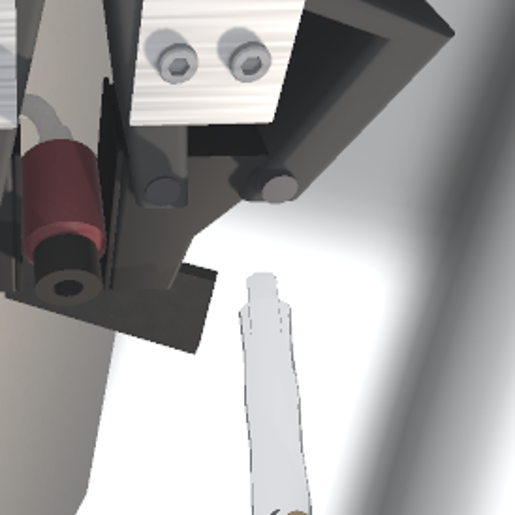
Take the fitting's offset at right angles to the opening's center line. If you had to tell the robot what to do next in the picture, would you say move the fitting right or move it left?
I'd say move it left.
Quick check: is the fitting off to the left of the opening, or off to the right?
It's off to the right.
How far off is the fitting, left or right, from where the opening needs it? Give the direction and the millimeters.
26.2 mm right
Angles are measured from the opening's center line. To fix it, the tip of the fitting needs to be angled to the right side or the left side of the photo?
It needs to be angled to the left side.
